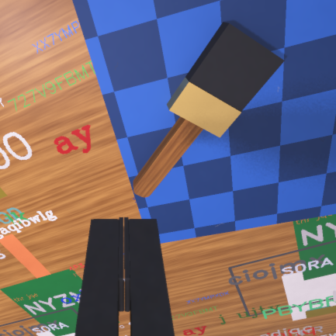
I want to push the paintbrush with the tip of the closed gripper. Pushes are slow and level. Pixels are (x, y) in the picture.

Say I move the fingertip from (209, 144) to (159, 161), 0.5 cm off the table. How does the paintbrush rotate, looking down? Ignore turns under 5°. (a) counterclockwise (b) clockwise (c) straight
b

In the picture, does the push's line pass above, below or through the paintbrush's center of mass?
Below it

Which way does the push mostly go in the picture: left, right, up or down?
left
